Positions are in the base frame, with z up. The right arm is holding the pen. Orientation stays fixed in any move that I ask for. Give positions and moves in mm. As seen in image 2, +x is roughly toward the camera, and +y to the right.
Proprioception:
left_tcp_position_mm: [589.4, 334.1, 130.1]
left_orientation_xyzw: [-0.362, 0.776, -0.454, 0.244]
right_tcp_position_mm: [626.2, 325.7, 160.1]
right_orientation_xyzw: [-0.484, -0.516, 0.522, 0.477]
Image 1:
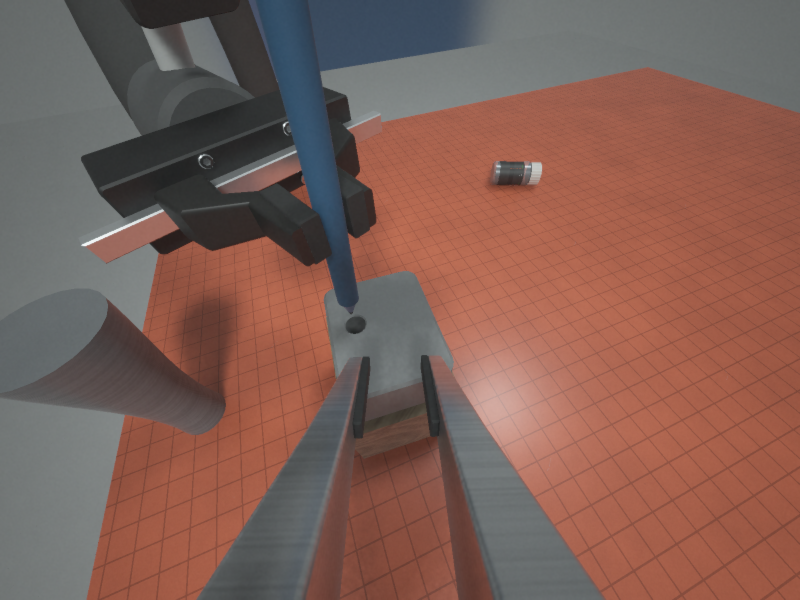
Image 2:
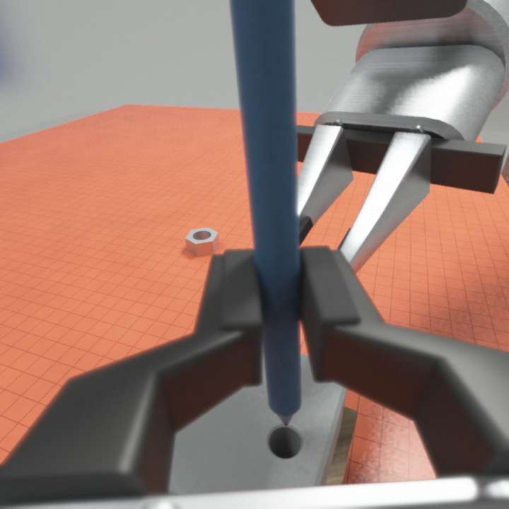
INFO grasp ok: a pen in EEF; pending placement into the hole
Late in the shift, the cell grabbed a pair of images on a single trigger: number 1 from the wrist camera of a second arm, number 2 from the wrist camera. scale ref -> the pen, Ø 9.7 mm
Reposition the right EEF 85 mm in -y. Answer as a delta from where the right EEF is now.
[0.0, -85.0, 0.0]
